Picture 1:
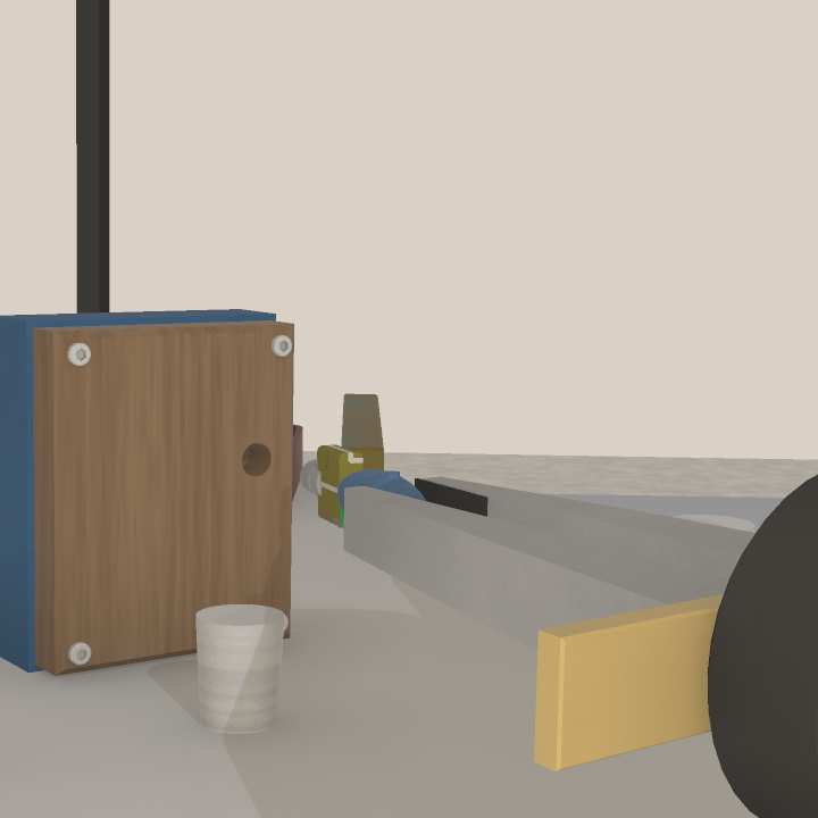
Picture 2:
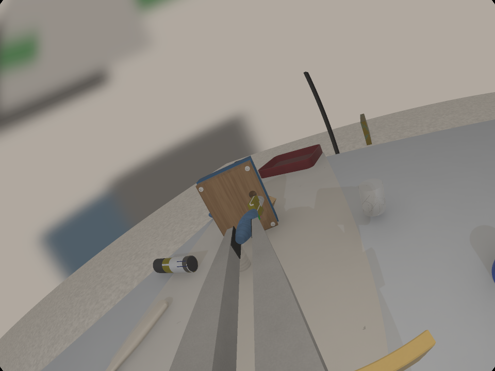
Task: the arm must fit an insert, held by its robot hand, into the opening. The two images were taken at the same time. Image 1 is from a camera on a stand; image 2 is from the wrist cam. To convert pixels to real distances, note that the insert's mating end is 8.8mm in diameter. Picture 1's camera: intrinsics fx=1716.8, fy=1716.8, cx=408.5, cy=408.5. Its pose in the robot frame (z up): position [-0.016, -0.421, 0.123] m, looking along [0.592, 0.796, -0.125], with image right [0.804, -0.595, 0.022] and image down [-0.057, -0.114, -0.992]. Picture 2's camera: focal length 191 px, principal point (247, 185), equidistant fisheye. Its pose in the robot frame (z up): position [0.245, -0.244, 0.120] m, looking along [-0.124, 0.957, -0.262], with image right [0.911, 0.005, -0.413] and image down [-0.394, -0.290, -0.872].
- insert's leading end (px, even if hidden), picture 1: (315, 476)
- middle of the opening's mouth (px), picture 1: (256, 459)
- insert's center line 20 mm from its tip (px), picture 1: (340, 486)
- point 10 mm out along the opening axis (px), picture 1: (276, 465)
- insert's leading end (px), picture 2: (260, 199)
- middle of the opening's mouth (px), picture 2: (252, 194)
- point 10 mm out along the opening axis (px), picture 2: (252, 197)
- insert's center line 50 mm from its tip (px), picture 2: (247, 224)
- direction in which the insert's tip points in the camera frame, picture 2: [0.26, -0.36, 0.90]
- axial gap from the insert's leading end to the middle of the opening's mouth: 17.6 mm
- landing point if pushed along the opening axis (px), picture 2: (259, 193)
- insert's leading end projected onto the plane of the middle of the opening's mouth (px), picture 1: (279, 466)

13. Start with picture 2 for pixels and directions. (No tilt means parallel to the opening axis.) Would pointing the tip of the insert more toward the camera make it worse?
Yes

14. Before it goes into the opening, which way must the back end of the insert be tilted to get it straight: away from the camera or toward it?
The back end must be tilted 2.9° toward the camera.

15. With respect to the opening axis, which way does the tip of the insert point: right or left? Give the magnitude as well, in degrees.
right, 15.4°

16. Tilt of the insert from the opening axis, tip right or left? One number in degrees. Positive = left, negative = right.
-15.4

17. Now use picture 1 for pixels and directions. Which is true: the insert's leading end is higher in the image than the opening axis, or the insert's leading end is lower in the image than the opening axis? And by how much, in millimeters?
lower, 0.2 mm

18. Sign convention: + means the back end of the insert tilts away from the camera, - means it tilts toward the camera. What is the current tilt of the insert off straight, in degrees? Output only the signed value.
-15.5

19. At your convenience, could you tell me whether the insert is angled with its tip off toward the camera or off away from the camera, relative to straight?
Away
